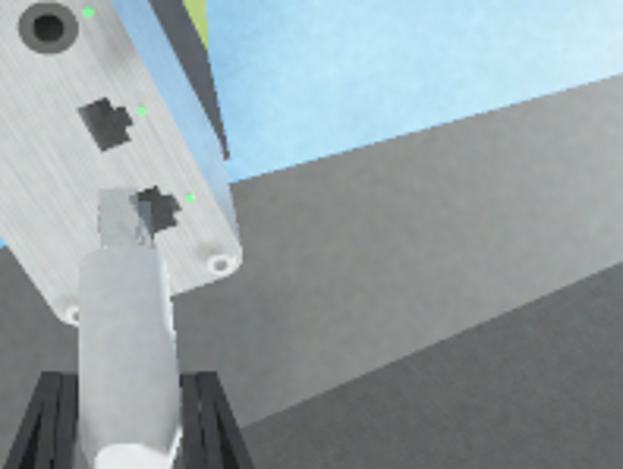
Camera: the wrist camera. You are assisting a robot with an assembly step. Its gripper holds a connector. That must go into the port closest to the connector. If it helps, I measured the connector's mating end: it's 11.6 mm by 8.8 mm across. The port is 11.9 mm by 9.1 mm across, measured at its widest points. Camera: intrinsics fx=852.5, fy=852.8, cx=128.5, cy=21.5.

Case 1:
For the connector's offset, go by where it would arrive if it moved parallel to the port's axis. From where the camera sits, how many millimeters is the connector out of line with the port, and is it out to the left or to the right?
2.6 mm, to the right

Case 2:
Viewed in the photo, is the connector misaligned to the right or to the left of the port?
Right

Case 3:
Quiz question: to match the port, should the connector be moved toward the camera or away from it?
Away from it

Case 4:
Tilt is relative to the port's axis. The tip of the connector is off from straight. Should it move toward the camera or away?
away

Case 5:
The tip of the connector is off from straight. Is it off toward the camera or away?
toward

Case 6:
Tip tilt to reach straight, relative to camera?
5° away from the camera.

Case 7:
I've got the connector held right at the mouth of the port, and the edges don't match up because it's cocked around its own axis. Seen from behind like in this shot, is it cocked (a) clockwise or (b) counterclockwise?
a

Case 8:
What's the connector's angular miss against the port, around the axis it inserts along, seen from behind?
25 degrees clockwise
